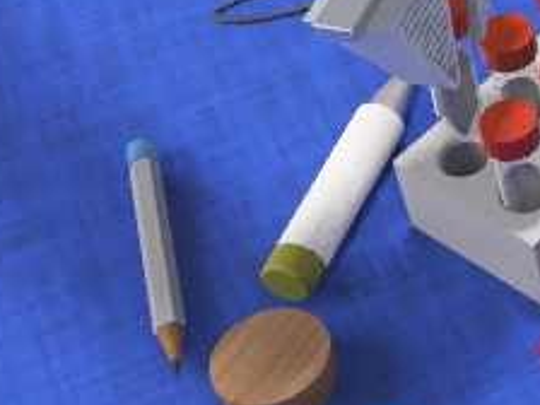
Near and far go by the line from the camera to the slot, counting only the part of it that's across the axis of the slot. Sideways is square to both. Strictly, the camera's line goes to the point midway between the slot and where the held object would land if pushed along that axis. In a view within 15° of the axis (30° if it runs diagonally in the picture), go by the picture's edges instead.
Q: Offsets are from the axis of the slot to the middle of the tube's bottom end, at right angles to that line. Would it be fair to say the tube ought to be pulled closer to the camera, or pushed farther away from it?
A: pulled
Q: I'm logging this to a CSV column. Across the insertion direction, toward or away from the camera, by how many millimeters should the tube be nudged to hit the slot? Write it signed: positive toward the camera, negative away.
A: 3
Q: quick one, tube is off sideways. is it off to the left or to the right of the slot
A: to the right
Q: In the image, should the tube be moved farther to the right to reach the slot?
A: No
